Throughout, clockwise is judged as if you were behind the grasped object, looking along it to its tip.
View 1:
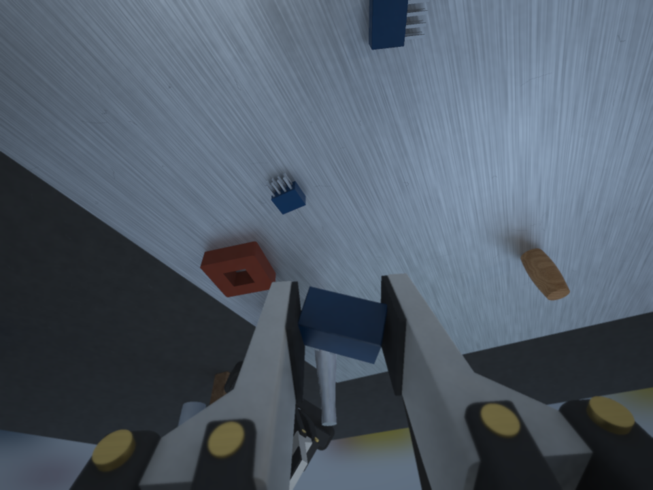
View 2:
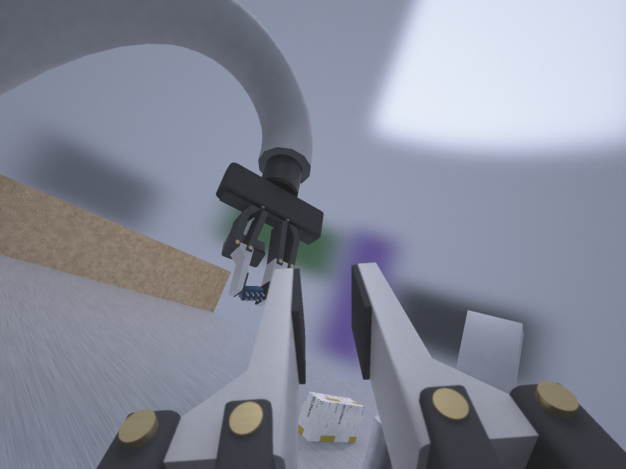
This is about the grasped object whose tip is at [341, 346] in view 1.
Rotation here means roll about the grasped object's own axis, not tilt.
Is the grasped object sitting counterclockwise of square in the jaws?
no
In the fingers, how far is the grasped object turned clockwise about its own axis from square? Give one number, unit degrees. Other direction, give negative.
+19
